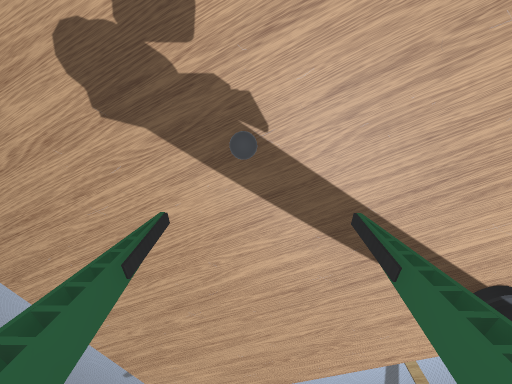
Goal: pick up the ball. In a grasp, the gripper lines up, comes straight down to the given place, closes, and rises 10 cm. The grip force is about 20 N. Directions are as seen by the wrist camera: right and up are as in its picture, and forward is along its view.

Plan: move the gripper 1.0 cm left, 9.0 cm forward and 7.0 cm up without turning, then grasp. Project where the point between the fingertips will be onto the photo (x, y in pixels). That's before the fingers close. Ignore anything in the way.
(248, 138)

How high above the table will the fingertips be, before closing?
2.4 cm

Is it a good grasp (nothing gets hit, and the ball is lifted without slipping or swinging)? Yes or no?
No

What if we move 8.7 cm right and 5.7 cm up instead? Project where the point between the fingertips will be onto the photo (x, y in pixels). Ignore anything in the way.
(412, 117)

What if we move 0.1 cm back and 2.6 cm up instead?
(259, 172)

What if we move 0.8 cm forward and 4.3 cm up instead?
(259, 144)

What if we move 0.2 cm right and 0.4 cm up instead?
(263, 211)
